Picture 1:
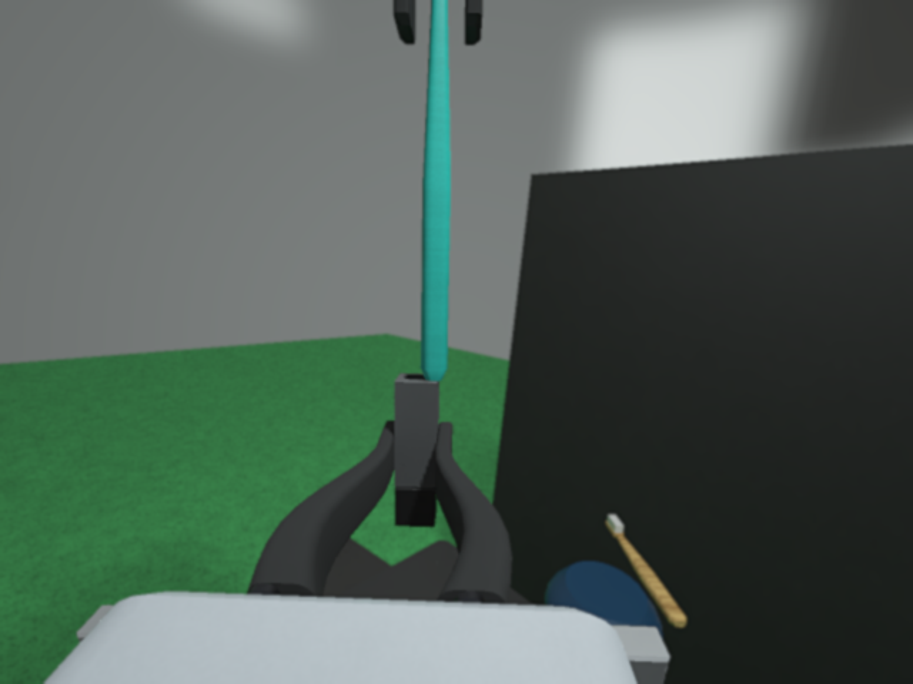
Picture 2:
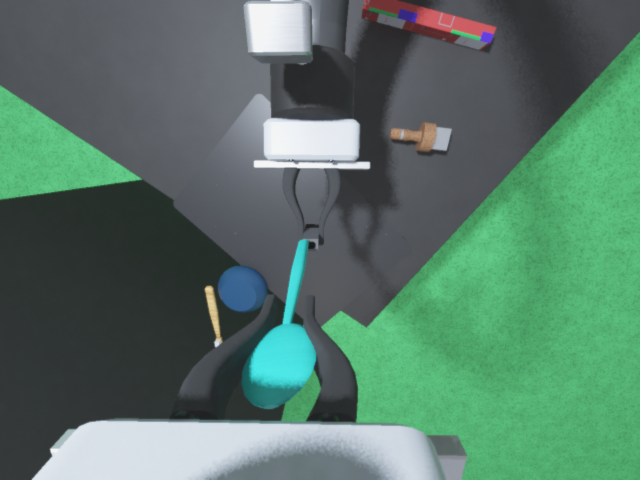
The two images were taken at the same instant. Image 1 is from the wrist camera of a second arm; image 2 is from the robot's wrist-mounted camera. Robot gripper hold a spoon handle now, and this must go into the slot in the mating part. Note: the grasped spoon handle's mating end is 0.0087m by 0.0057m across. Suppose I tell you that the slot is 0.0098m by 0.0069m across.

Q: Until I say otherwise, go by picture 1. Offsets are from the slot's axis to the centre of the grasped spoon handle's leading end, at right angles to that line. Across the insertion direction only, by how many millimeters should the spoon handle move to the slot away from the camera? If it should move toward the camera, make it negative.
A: +4 mm

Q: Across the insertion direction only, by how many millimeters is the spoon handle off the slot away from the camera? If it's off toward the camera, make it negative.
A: -4 mm

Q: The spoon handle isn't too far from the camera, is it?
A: No, it isn't.

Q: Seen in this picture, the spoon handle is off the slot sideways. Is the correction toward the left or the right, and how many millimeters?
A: Toward the left, 5 mm
